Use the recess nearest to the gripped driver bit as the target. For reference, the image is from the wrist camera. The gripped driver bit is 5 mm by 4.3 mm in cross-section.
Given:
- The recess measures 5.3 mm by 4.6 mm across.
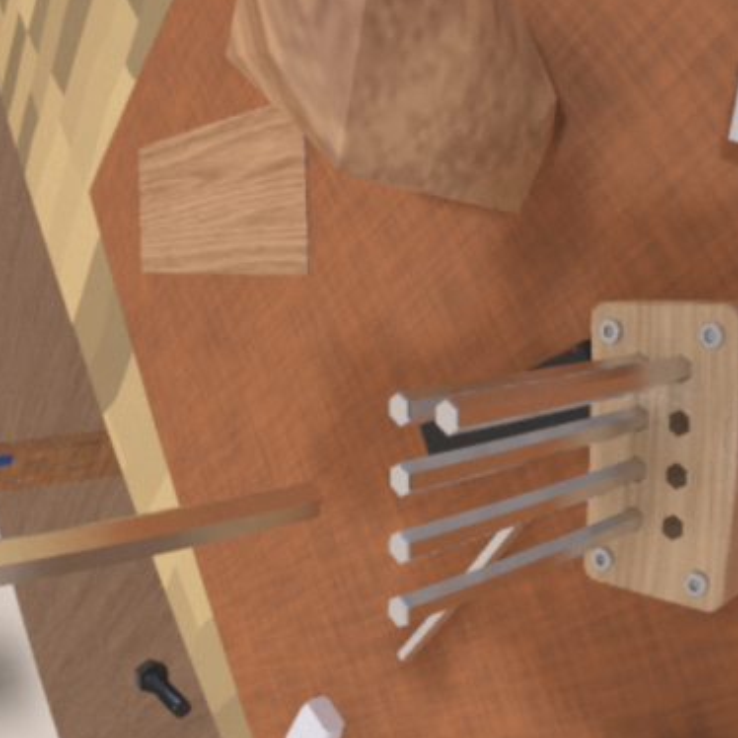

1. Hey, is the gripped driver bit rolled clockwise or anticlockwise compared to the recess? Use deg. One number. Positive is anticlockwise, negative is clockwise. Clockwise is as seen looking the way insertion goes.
-18
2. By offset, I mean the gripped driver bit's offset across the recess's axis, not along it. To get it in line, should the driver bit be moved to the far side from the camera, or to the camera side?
To the camera side, 1.4 mm.
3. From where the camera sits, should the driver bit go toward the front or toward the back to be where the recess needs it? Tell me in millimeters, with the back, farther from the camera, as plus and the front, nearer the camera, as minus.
-1.4 mm
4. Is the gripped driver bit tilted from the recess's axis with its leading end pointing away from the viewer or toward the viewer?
Away
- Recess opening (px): (679,423)
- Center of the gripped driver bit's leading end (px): (311,498)
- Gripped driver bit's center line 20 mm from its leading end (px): (159,532)
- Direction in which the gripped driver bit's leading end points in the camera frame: [0.86, -0.07, 0.51]
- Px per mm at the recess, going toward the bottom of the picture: 5.4
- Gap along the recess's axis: 82.2 mm
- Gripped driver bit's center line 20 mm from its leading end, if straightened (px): (155,530)
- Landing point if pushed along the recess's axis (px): (668,408)
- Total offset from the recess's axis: 3.4 mm
